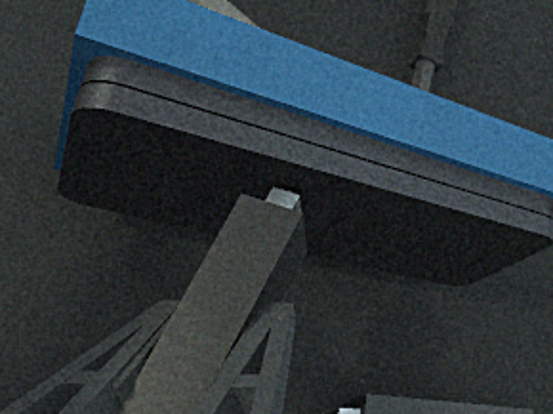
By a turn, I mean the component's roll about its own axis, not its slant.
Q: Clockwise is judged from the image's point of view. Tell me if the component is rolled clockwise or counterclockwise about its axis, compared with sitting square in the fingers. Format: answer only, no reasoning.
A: Clockwise
